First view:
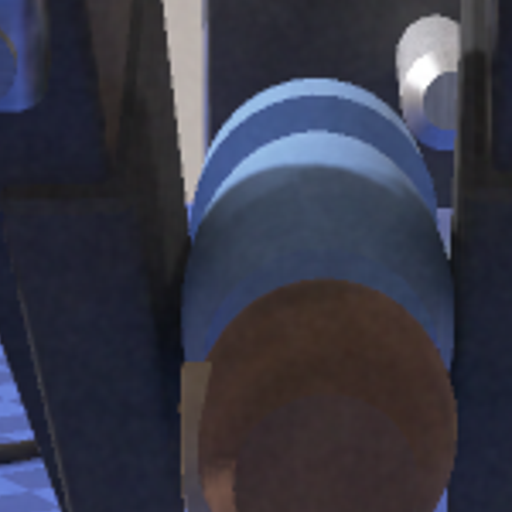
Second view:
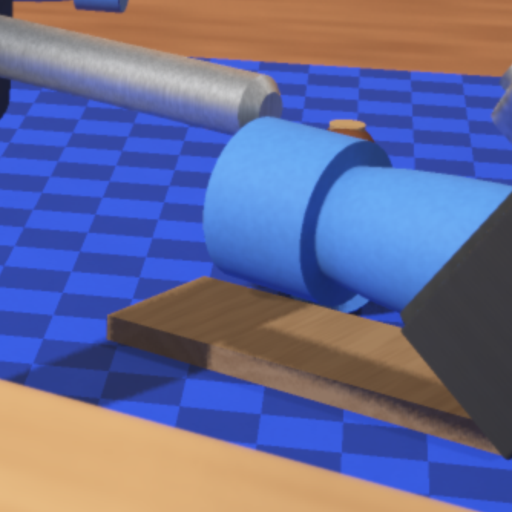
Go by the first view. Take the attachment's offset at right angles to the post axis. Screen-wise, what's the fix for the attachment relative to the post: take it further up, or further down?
Take it further up on the screen.

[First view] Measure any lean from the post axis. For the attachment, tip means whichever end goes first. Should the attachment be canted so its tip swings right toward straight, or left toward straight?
Right

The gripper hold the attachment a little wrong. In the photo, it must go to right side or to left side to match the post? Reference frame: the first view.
Right side

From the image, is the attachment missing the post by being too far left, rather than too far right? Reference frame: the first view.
Yes
